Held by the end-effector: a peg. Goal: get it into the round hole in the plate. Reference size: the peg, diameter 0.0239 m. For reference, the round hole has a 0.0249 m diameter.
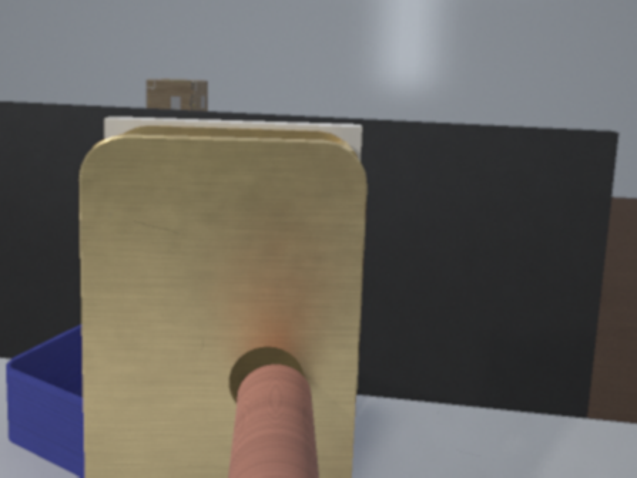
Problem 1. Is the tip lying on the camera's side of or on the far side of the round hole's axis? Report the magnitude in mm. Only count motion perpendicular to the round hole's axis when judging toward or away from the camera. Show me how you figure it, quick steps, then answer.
Tip at (274, 394), round hole at (266, 382)
Gap along the axis ≈ 1.5 mm
Pushed straight in, it lands at (274, 392)
Its miss has a component of 9.9 px away from the camera
Scale that way ≈ 2.84 px/mm
Offset = 9.9 / 2.84 = 3.5 mm
Final answer: 3.5 mm to the far side
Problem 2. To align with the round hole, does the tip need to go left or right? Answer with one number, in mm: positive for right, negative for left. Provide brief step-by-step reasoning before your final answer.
Tip at (274, 394), round hole at (266, 382)
Gap along the axis ≈ 1.5 mm
Pushed straight in, it lands at (274, 392)
Its miss has a component of 8.6 px right
Scale that way ≈ 3.06 px/mm
Offset = 8.6 / 3.06 = 2.8 mm
Final answer: -2.8
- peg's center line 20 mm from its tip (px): (274, 438)
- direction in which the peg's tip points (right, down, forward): [-0.07, -0.17, 0.98]
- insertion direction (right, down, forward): [-0.06, -0.13, 0.99]
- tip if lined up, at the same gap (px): (266, 384)
